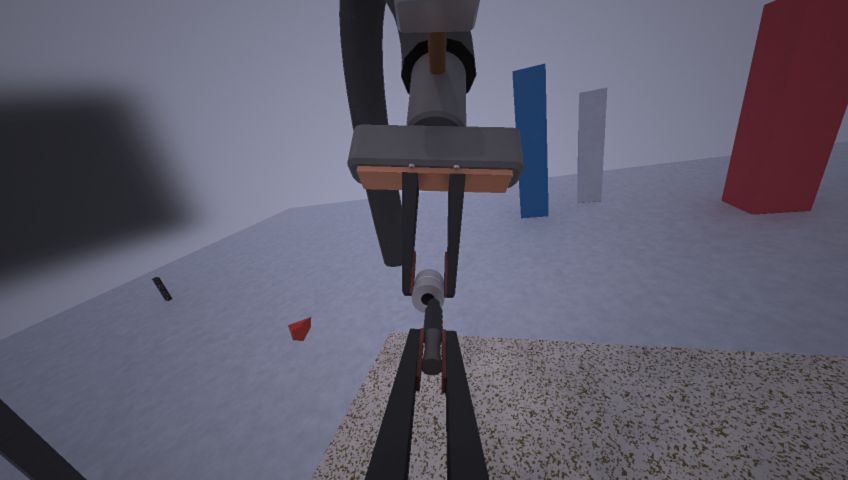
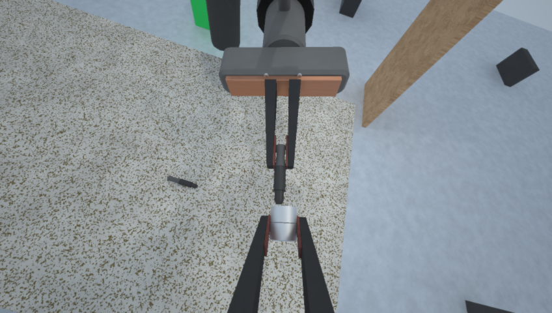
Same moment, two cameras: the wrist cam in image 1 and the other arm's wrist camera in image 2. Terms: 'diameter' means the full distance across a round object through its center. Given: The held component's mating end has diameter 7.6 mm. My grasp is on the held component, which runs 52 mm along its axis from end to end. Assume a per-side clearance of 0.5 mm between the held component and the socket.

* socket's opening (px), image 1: (427, 299)
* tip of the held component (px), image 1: (434, 301)
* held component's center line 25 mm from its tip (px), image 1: (433, 328)
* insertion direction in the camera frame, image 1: [0.06, -0.32, 0.95]
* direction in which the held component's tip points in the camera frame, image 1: [0.05, -0.37, 0.93]
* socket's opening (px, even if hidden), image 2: (283, 207)
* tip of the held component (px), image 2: (278, 204)
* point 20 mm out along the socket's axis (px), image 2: (284, 182)
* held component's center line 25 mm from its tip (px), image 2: (279, 174)
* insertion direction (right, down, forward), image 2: [-0.04, 0.93, -0.36]
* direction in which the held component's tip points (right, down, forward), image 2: [-0.04, 0.91, -0.41]
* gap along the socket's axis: 0.24 cm
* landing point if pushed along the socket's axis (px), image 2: (278, 207)
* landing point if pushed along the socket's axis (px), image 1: (434, 299)
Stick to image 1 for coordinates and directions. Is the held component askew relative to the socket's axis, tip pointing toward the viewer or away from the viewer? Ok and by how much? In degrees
3° toward
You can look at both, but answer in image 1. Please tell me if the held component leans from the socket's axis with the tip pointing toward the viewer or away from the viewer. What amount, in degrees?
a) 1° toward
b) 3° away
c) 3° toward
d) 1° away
c
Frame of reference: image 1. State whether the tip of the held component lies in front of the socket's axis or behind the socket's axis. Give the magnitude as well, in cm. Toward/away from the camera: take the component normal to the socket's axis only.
0.02 cm in front
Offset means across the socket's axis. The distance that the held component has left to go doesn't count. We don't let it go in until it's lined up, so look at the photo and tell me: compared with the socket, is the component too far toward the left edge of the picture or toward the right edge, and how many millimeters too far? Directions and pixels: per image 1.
Toward the right edge, 3.9 mm
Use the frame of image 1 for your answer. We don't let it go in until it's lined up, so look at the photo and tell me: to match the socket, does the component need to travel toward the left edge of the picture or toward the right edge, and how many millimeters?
Toward the left edge, 3.9 mm
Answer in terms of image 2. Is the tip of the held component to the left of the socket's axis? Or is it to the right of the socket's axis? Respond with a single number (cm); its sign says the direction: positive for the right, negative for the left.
-0.39
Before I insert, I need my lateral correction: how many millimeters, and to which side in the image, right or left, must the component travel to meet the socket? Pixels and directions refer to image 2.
3.9 mm, right
